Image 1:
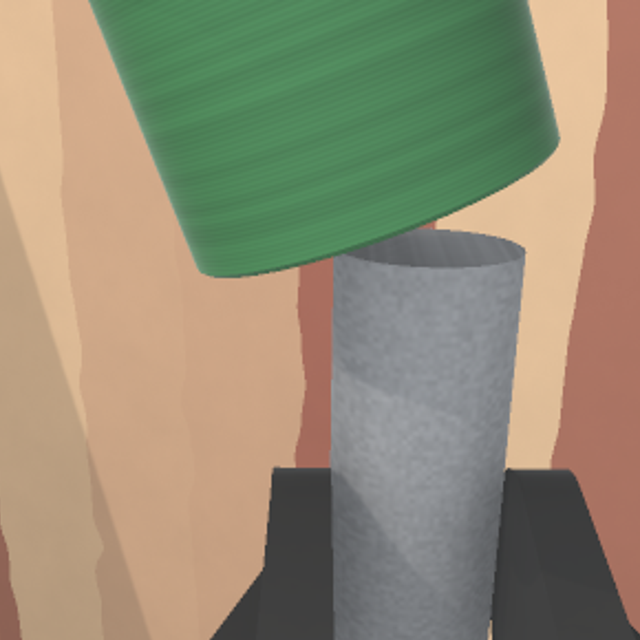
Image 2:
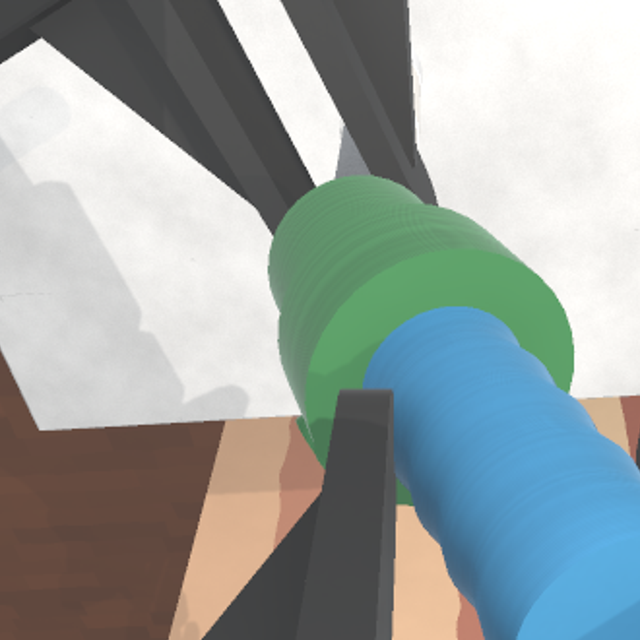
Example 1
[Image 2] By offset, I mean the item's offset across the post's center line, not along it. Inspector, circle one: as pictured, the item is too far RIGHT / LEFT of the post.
Left
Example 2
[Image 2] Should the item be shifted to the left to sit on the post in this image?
No
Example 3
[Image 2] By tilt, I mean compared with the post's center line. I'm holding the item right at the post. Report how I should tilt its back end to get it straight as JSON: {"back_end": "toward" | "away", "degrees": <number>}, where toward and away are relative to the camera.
{"back_end": "away", "degrees": 12.0}
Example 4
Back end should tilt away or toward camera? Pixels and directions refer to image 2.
away
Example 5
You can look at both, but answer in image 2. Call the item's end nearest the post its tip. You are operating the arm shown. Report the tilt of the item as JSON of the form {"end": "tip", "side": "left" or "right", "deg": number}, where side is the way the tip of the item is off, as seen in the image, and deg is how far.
{"end": "tip", "side": "left", "deg": 16.5}
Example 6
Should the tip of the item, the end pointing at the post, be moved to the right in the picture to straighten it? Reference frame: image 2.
Yes
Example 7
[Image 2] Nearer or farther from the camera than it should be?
nearer
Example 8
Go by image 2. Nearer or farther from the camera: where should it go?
farther
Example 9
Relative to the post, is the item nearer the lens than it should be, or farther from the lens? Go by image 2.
Nearer
